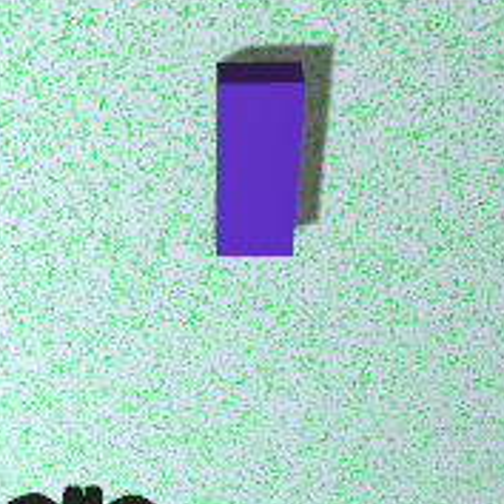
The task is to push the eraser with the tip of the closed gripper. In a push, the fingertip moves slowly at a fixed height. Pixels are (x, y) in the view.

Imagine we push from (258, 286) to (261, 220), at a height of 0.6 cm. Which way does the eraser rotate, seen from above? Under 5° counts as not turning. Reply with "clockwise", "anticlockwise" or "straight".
straight
